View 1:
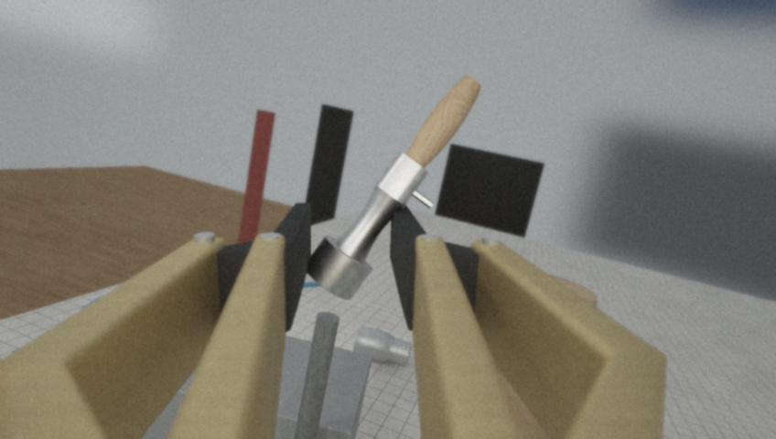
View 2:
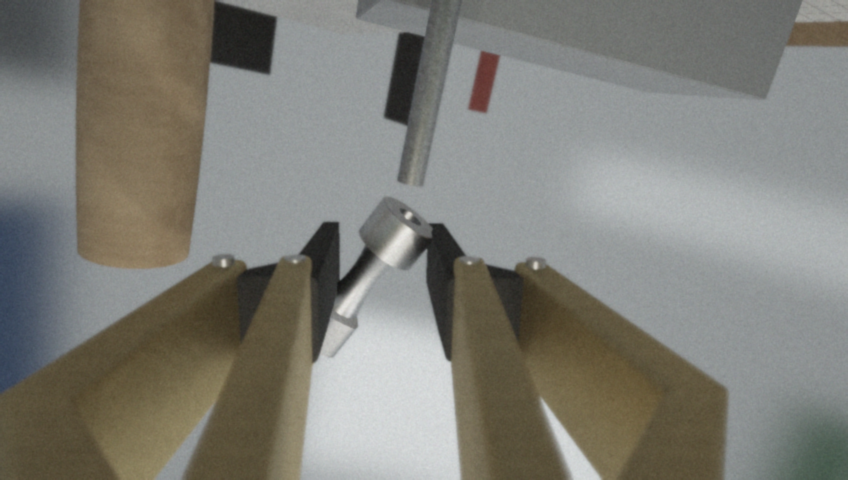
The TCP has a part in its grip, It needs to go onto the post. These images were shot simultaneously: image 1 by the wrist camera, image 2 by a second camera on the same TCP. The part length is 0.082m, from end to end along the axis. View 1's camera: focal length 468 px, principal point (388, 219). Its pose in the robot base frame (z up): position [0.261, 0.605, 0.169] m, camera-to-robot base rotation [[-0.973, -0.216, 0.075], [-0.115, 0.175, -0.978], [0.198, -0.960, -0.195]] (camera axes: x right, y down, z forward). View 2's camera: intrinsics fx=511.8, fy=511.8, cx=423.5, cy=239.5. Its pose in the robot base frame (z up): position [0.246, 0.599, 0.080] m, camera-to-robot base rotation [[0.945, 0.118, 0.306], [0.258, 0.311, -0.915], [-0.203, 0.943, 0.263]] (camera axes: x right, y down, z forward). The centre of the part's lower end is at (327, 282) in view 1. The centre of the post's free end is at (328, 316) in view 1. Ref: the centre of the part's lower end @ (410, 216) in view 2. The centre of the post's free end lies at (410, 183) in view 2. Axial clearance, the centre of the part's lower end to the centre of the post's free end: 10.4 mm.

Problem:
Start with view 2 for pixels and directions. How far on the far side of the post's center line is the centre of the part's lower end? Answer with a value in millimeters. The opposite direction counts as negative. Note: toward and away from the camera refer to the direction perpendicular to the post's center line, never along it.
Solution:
4
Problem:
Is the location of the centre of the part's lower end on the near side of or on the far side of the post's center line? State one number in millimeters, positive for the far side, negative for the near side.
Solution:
4
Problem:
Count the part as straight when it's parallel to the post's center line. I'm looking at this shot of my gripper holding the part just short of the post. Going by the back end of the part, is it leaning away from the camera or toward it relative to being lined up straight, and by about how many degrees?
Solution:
Away from the camera, 3°
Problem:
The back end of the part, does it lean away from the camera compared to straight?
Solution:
Yes
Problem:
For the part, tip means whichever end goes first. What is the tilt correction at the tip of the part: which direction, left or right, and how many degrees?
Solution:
Left, 26°
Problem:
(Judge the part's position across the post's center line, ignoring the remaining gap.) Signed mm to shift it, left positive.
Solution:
2 mm
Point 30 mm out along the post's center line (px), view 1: (344, 230)
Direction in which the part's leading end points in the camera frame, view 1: [-0.59, 0.81, 0.04]
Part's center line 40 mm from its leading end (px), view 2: (334, 313)
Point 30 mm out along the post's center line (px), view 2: (390, 281)
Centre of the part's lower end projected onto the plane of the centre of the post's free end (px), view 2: (417, 182)
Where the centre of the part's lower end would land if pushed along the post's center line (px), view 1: (321, 311)
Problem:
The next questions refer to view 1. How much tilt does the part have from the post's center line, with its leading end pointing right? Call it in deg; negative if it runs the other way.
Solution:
-25
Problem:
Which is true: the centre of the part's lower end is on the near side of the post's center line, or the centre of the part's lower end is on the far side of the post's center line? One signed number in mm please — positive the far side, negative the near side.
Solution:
4
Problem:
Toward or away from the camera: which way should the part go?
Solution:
Toward the camera
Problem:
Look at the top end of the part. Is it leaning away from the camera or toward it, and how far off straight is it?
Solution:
Away from the camera, 6 degrees
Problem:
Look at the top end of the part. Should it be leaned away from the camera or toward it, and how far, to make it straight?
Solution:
Toward the camera, 6 degrees
